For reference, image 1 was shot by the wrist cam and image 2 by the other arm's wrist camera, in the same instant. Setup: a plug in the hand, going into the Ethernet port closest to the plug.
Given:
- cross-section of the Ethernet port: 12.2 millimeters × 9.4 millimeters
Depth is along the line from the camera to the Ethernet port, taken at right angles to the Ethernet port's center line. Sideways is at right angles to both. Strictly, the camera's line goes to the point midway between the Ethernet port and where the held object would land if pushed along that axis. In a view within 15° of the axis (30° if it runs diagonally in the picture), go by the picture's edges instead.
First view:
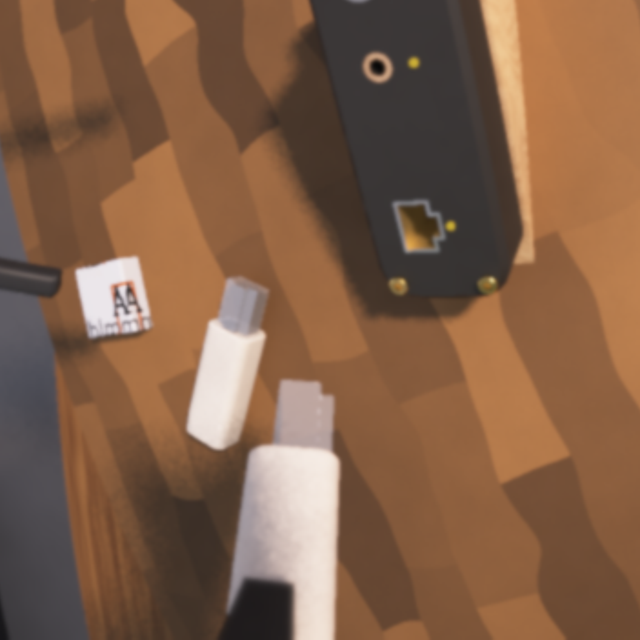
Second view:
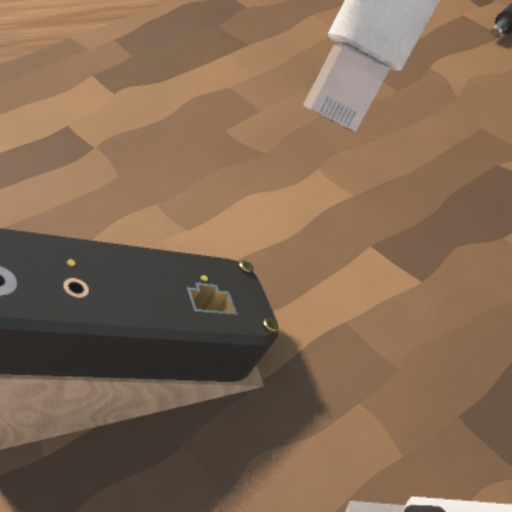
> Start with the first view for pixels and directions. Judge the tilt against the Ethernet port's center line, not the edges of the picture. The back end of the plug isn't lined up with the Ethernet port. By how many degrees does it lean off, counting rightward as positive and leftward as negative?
+21°

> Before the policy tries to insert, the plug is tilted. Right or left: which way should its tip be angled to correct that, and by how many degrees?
Right, 21 degrees

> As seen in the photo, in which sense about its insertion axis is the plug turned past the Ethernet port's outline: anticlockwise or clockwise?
clockwise
